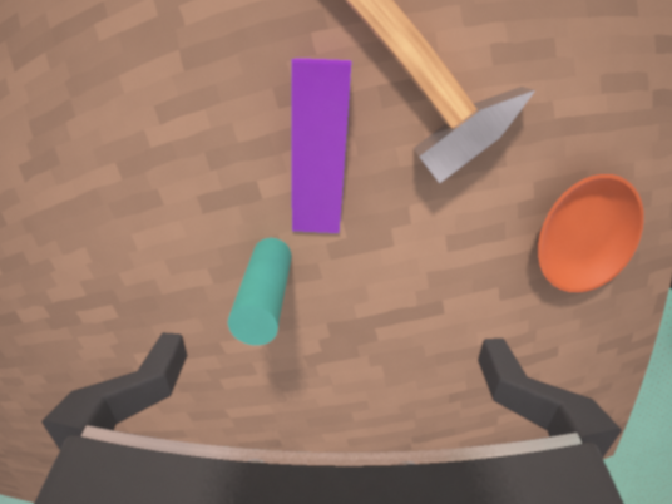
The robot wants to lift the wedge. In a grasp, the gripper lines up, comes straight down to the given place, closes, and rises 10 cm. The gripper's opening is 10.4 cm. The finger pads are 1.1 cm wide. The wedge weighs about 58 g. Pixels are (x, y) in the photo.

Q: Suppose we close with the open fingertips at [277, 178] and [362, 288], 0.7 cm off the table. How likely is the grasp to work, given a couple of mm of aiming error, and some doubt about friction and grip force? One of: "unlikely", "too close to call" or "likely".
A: unlikely
